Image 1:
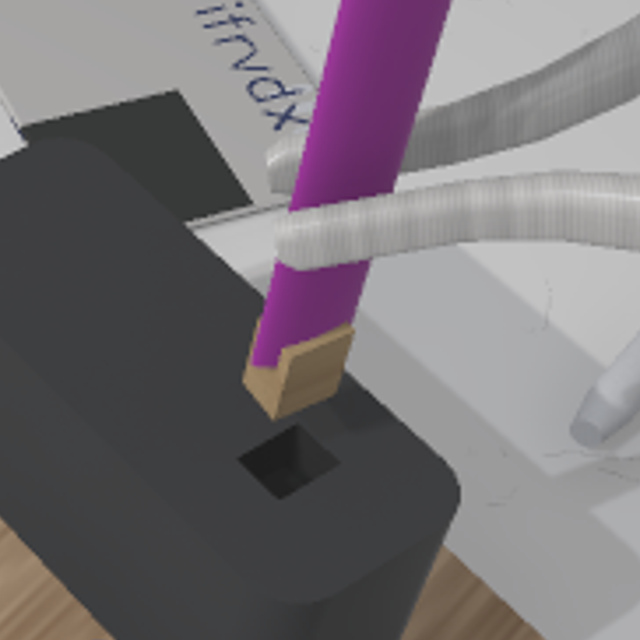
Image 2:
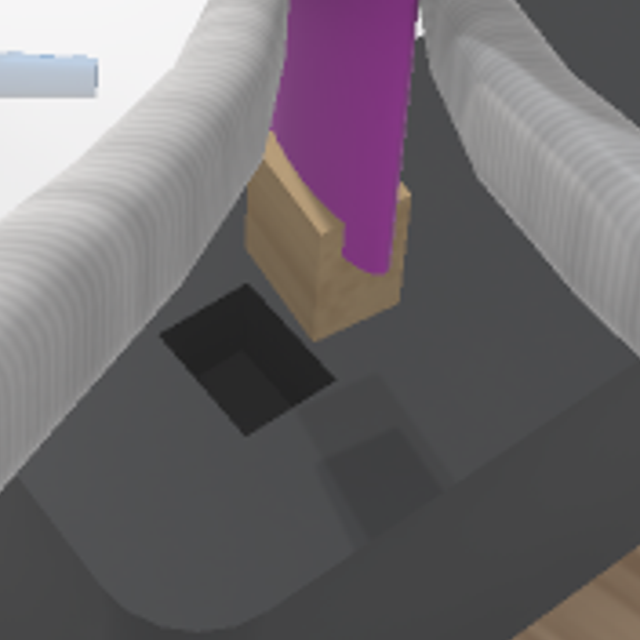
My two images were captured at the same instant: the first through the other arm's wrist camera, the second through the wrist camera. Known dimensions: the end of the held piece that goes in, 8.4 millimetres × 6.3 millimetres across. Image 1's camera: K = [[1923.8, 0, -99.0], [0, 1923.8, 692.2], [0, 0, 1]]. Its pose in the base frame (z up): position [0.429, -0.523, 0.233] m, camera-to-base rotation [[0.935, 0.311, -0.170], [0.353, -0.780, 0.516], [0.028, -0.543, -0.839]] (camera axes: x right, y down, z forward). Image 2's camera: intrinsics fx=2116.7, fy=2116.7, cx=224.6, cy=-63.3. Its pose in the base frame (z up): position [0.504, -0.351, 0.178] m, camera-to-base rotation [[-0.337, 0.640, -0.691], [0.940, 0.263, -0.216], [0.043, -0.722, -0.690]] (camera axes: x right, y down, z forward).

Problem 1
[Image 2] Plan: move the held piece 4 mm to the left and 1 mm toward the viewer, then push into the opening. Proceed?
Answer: Not yet. Roll the held piece 8 degrees anticlockwise, as seen from its top. Then make that move, and slide it straight in.

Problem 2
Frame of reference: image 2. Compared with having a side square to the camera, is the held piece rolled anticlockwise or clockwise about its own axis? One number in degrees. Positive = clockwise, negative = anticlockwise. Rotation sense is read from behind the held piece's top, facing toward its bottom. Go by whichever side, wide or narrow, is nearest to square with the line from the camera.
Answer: -35

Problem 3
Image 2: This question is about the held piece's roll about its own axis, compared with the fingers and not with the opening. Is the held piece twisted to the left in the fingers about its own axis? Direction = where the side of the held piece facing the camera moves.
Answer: no
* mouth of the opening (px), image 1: (288, 461)
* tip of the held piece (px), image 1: (288, 389)
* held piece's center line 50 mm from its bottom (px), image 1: (389, 28)
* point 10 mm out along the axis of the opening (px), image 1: (306, 402)
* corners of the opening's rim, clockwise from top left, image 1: (235, 458), (297, 422), (341, 463), (279, 500)
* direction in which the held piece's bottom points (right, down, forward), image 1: [-0.01, 0.52, 0.85]
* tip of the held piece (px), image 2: (320, 278)
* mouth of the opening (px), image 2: (246, 357)
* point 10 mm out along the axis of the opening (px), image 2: (254, 262)
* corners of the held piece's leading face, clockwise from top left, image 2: (248, 252), (328, 218), (394, 305), (313, 342)
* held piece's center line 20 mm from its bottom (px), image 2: (337, 59)
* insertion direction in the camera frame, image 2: [-0.04, 0.72, 0.69]
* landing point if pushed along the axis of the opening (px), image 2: (312, 345)
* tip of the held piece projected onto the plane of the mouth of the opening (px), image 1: (276, 431)
